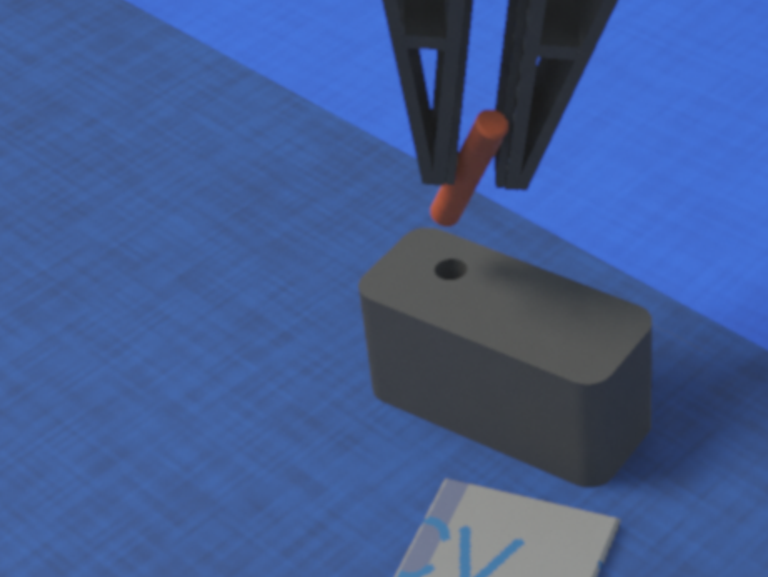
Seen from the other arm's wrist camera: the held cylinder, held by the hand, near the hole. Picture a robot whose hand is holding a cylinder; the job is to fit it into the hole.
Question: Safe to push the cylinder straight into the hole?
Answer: Not yet. Swing the cylinder's top 15.7° left and 25.5° away from the camera, pivoting on its lower end. Then push it straight in.
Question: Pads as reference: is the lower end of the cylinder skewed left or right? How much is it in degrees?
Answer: Left, 8.9°
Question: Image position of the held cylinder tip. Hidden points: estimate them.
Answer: [444, 214]
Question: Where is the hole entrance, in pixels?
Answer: [450, 269]
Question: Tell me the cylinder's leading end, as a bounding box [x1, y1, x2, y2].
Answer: [432, 203, 457, 225]
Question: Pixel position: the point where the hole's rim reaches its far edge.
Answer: [449, 258]
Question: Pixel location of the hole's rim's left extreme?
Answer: [434, 270]
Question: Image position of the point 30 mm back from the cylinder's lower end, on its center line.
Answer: [490, 127]
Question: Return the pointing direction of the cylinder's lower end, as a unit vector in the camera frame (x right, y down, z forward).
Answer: [-0.29, 0.36, 0.89]
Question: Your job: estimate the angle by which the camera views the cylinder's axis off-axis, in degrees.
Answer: 30.1°
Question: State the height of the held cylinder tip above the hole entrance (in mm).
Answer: 12.2 mm
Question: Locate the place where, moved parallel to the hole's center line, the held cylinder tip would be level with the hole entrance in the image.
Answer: [449, 269]
